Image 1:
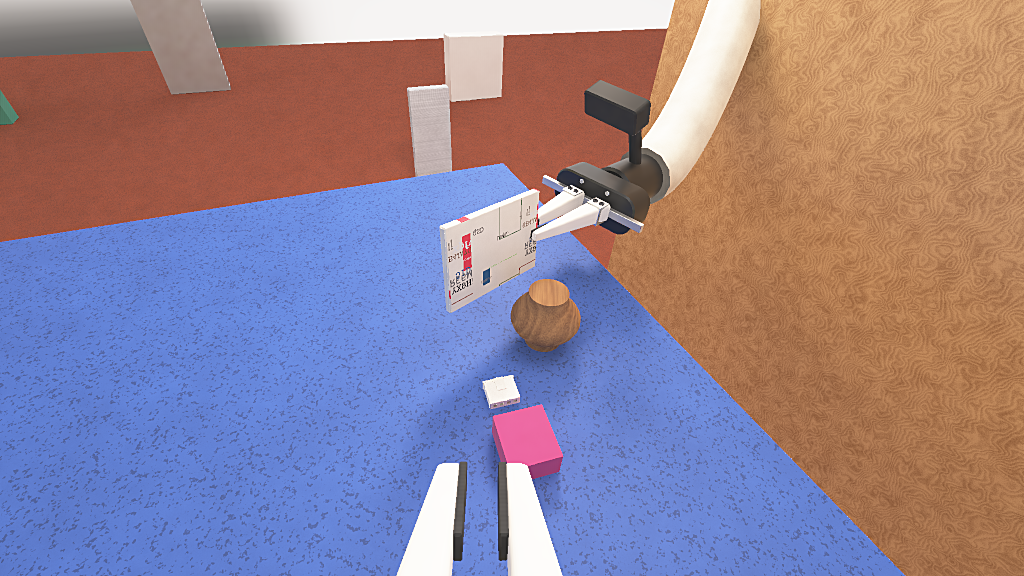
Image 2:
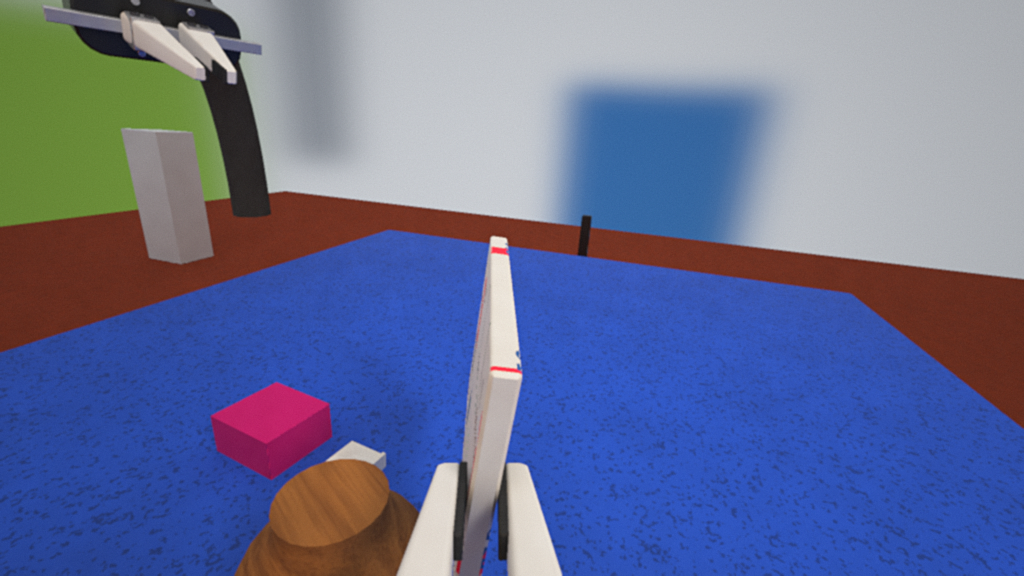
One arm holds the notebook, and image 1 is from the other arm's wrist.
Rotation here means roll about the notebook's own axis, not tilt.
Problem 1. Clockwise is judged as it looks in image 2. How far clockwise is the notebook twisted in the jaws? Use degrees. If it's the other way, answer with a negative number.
7
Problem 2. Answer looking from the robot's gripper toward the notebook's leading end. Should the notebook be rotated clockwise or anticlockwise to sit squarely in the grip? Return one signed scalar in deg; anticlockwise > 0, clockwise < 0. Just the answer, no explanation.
7
